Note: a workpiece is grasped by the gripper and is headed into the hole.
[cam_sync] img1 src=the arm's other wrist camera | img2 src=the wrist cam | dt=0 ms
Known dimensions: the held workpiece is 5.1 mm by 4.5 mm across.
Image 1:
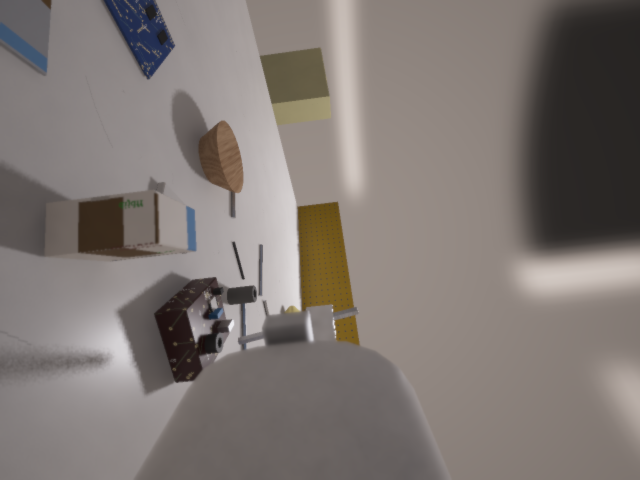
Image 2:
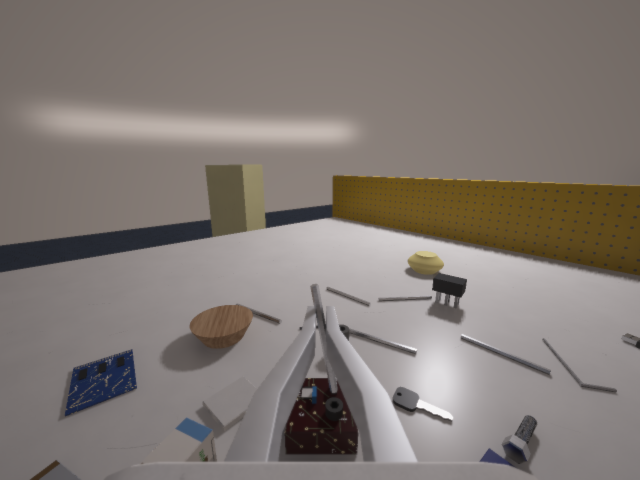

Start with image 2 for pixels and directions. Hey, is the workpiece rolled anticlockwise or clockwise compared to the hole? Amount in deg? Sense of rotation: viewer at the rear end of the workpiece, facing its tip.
Can't tell exactly from this view: probably between 27° clockwise and 11° anticlockwise. I'd look again from closer, or from another side.
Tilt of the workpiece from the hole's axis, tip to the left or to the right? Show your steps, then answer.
Tip at [334, 390]
50 mm back along its center line: [321, 325]
If it were straight, that would be at [335, 324]
The difference has a component of 13.1 px to the left
At about 1.6 px/mm, that's 13.1 / 1.6 = 8.2 mm
Its rear end leans asin(8.2 / 50) = 9° that way, so its tip points to the right
So: Right
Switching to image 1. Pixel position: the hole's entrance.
[219, 342]
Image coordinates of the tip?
[239, 341]
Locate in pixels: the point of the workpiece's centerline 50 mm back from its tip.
[314, 321]
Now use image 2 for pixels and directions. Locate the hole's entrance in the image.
[334, 404]
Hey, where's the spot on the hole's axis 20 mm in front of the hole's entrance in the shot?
[334, 380]
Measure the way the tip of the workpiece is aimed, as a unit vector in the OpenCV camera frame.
[0.16, 0.95, 0.26]
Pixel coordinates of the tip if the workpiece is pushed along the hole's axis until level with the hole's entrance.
[333, 406]
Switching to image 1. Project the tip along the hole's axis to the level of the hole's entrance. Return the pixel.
[219, 343]
